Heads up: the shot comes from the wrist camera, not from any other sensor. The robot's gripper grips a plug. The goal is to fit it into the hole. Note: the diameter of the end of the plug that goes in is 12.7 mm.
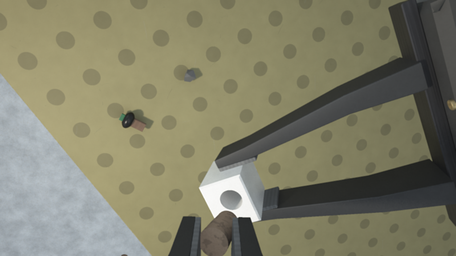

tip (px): [227, 221]
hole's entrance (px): [231, 200]
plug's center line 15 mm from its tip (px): [218, 234]
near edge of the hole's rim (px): [234, 190]
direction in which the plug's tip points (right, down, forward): [0.27, -0.08, 0.96]
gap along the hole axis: 20 mm
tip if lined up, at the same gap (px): [224, 222]
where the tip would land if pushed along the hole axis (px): [233, 199]
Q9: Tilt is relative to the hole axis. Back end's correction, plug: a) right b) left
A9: a
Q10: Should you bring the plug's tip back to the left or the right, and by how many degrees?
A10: The left, 9°
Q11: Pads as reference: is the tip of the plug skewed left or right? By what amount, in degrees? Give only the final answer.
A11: 18° right
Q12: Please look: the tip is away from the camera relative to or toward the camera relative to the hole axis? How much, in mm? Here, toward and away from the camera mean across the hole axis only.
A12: 1 mm toward
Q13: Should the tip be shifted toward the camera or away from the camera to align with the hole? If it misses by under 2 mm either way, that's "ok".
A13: ok
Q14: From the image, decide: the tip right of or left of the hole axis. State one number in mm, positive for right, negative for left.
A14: +1
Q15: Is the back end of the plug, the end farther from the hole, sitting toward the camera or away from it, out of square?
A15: Toward the camera
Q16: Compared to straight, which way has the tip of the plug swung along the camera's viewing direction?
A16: Away from the camera
